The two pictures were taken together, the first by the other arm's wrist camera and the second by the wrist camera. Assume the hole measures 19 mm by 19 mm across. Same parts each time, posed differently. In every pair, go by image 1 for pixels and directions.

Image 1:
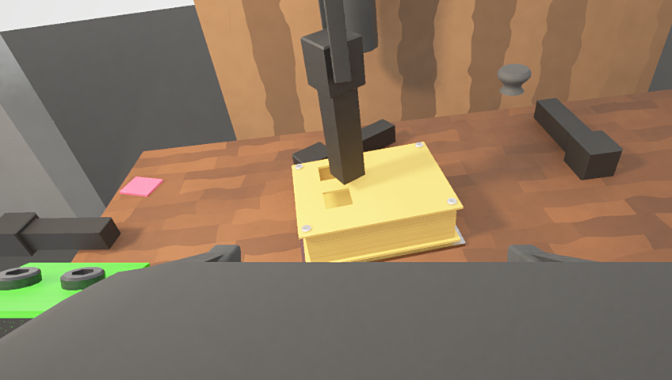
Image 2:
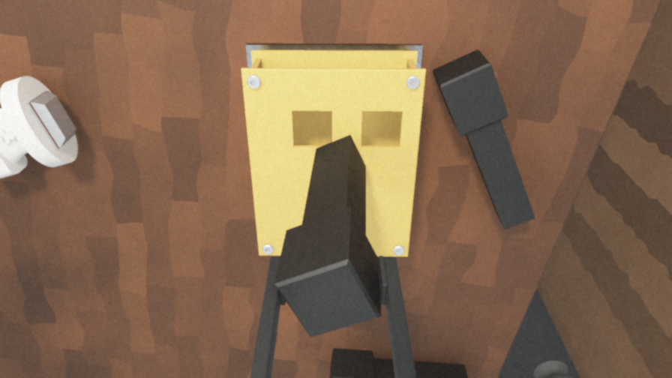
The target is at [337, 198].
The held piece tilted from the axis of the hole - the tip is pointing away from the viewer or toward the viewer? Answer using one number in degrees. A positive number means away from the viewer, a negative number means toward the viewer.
2
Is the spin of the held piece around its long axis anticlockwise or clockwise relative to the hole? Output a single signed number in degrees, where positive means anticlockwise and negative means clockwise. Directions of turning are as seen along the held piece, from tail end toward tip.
25
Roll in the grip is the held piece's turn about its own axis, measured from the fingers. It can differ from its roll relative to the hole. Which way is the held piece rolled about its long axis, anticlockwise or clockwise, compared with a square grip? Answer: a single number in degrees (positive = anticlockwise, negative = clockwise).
25
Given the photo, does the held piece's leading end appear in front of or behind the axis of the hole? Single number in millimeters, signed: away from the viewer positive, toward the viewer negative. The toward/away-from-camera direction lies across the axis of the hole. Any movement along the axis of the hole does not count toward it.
14
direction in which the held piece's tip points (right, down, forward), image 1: [0.11, 0.76, 0.64]

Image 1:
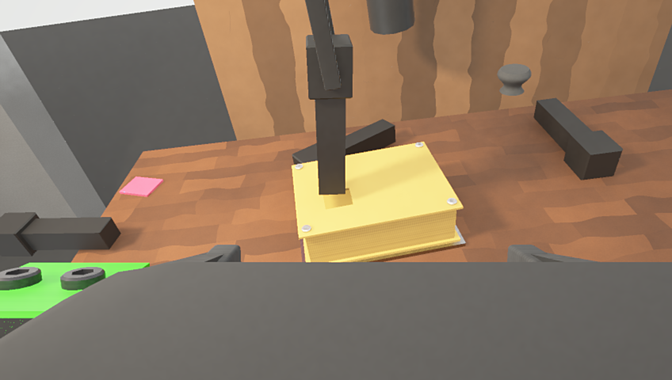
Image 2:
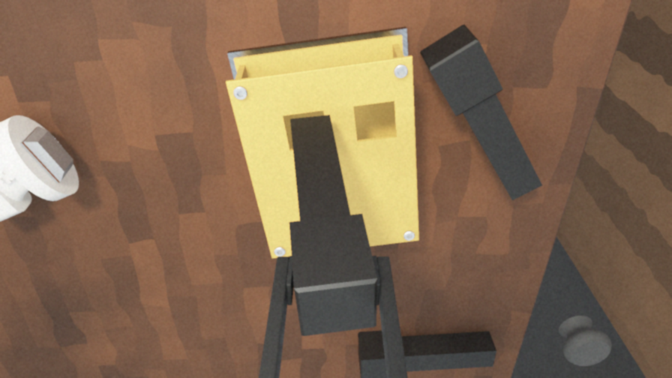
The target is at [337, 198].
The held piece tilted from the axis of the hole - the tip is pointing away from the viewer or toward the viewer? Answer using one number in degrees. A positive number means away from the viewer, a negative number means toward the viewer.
-4
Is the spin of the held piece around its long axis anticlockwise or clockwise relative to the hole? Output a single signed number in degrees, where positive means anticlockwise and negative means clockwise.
-4
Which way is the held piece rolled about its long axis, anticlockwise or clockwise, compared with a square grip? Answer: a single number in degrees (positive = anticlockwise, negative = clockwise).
3
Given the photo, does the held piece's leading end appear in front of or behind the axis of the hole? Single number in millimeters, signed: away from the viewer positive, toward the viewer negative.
3
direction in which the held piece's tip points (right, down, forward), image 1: [0.01, 0.83, 0.56]

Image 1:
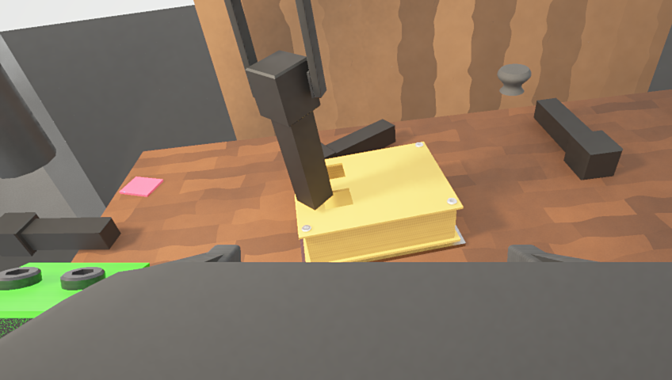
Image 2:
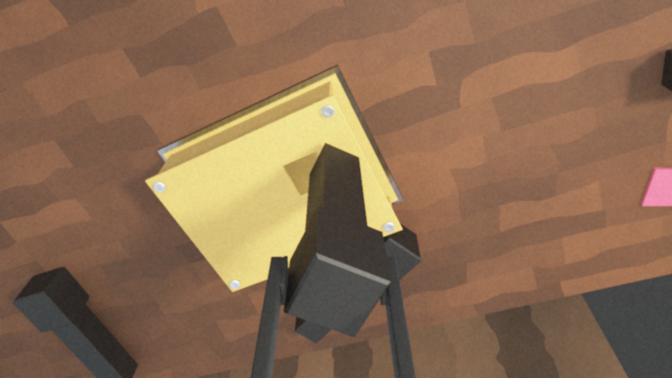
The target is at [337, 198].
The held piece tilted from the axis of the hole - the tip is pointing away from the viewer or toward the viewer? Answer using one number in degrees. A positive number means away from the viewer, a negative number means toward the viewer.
3
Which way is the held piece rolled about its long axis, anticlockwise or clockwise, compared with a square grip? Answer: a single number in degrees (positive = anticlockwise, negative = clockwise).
-25
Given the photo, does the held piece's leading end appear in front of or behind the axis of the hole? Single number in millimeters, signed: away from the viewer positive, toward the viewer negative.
-1
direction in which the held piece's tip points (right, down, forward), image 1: [0.17, 0.74, 0.65]

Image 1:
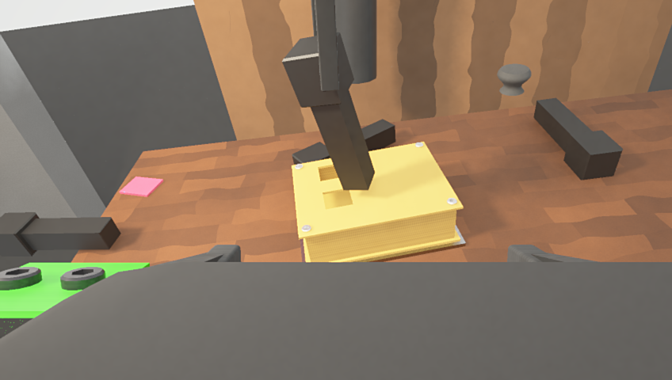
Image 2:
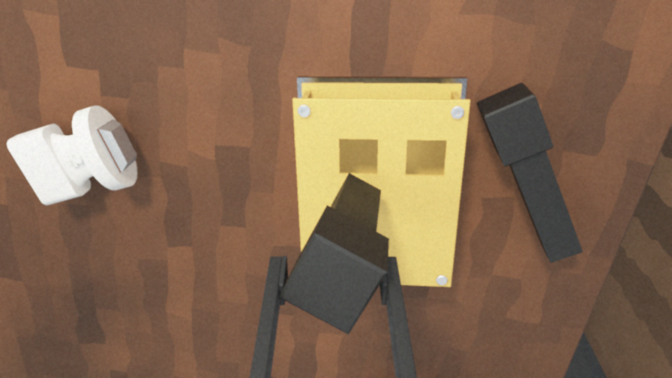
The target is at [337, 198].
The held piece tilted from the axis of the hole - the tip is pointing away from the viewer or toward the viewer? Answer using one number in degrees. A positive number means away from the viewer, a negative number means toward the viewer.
2
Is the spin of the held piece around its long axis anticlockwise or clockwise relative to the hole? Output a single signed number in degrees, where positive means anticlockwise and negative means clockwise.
-28
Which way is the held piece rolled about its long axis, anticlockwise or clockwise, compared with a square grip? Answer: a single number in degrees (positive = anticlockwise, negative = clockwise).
-28
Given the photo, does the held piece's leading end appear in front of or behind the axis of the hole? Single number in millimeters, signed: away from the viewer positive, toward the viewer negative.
1
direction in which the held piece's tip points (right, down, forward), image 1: [0.30, 0.72, 0.63]

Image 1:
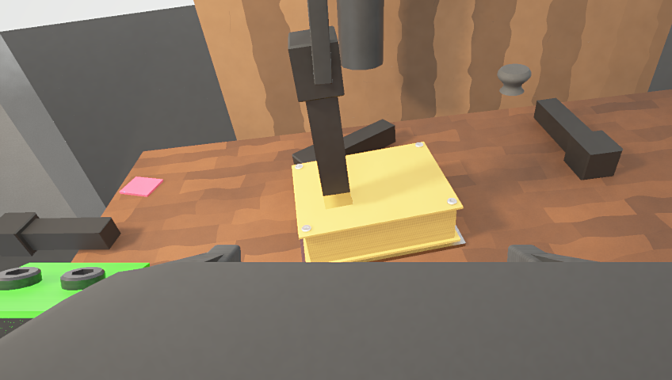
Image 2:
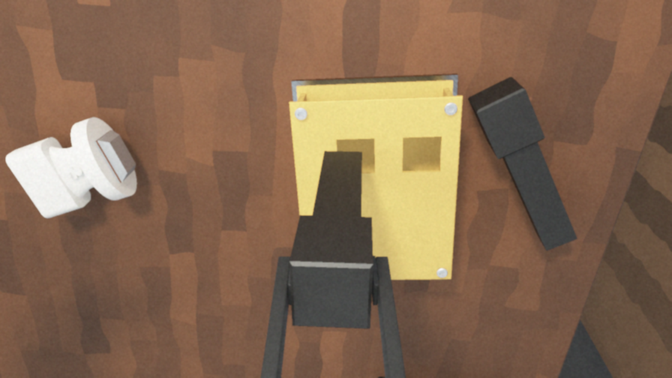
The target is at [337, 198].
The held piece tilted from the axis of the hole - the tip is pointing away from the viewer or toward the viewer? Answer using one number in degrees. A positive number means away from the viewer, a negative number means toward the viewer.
0
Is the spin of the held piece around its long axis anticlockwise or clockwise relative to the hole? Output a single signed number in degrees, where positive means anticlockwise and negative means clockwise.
-3
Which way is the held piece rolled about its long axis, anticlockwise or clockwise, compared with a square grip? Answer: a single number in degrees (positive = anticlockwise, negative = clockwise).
0
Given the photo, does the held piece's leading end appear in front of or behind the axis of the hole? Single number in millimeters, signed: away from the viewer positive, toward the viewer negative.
-6
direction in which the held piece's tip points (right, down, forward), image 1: [0.12, 0.78, 0.61]
